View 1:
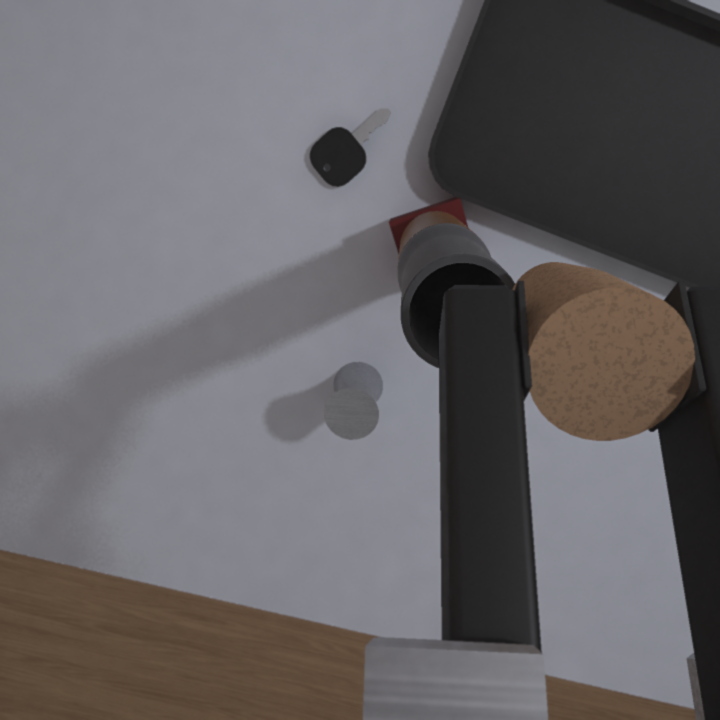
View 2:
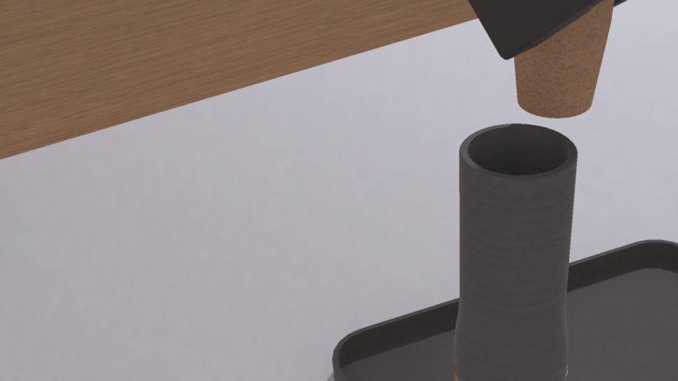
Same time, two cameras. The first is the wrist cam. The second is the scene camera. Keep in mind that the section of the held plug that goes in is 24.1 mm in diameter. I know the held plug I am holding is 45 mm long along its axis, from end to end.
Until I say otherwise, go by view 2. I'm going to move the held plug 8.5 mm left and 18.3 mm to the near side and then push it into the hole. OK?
Yes. It's already straight, so go ahead.
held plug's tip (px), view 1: [551, 303]
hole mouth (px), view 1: [461, 314]
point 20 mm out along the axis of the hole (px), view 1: [468, 335]
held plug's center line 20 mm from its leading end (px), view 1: [571, 326]
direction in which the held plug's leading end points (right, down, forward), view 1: [0.09, -0.31, 0.95]
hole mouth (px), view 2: [517, 149]
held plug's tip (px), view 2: [554, 100]
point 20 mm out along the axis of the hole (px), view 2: [520, 76]
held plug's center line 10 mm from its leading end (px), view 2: [556, 66]
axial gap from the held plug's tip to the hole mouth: 4.8 mm
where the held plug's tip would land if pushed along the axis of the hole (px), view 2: [553, 117]
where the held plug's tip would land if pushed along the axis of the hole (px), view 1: [546, 299]
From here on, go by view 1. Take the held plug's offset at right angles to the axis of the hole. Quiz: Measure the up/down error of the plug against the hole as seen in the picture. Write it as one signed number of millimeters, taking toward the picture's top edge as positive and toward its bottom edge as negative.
+4.0 mm
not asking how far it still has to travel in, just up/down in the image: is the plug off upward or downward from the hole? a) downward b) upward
b
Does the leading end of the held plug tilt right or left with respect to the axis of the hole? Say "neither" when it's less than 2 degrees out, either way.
neither
